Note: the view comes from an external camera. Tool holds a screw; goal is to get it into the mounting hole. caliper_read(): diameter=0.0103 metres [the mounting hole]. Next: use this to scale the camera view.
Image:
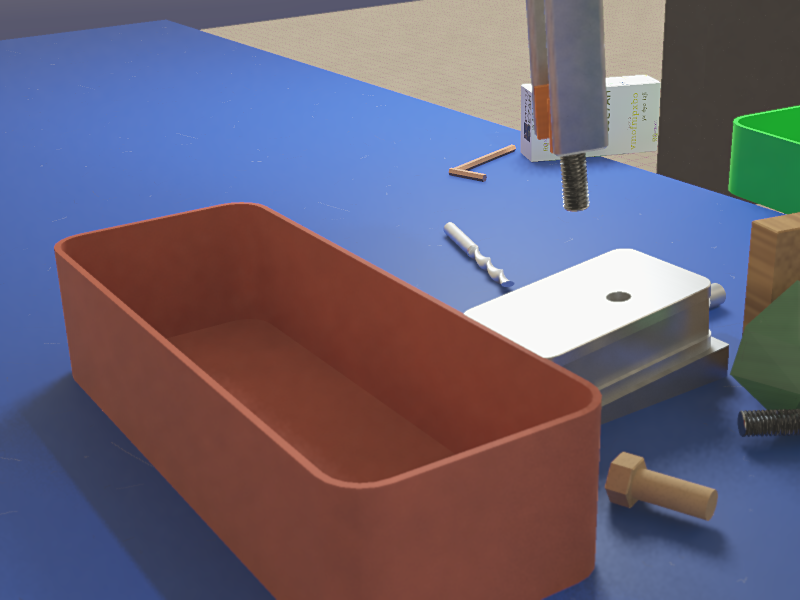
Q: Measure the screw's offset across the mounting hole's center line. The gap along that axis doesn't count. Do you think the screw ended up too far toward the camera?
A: Yes
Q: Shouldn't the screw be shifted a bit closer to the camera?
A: No
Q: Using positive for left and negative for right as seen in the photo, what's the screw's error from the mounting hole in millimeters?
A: +14.4 mm
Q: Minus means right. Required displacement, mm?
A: -14.4 mm
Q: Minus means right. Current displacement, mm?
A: 14.4 mm
